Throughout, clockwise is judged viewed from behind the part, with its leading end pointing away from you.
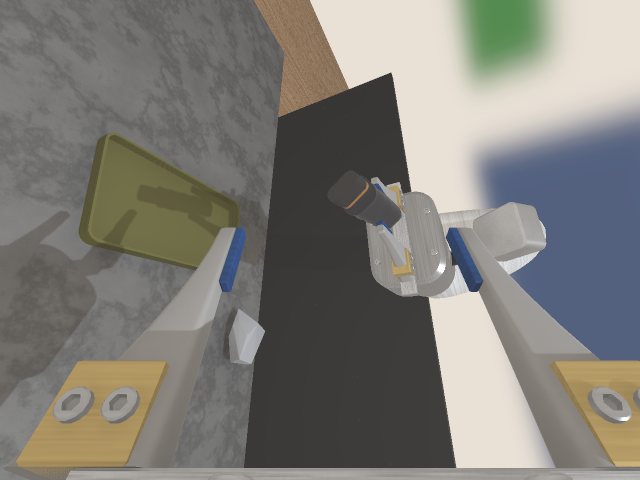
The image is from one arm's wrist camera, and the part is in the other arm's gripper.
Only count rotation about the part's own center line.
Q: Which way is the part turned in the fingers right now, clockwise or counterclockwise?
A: Clockwise
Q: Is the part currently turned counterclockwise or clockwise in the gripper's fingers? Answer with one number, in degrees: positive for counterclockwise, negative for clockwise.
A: -31.8
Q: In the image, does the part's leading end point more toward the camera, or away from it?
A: Toward
